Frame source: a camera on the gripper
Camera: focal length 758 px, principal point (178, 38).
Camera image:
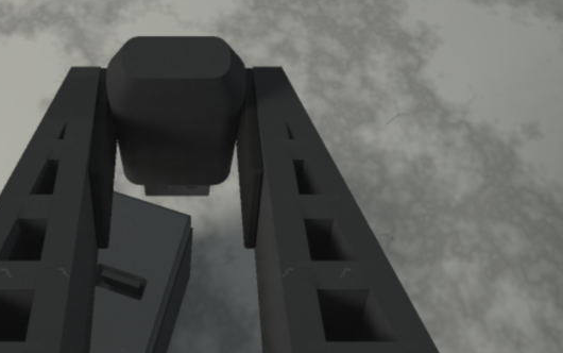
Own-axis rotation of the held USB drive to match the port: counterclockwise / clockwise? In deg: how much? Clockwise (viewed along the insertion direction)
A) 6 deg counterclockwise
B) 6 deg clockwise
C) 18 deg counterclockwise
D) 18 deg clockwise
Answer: D
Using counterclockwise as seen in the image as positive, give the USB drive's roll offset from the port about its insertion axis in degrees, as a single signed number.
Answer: 18
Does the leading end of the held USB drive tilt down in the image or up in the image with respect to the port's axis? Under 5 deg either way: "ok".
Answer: ok
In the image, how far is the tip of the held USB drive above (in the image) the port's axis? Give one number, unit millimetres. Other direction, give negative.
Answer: 8.8
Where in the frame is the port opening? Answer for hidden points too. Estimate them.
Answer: (119, 281)
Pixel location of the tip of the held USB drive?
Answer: (177, 184)
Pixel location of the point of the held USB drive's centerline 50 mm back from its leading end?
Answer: (176, 68)
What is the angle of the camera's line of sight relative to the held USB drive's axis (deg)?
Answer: 17 deg
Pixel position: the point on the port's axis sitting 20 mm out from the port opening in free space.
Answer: (112, 264)
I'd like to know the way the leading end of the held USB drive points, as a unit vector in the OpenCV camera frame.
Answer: [0.00, 0.47, 0.88]
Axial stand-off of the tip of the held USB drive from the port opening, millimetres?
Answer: Hard to tell from nearly end-on: about 43 to 63 mm. A look from the side would help.
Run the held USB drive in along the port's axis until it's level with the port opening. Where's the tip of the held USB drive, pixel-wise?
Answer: (177, 244)
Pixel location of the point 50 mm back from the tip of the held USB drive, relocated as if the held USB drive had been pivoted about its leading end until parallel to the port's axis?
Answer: (176, 68)
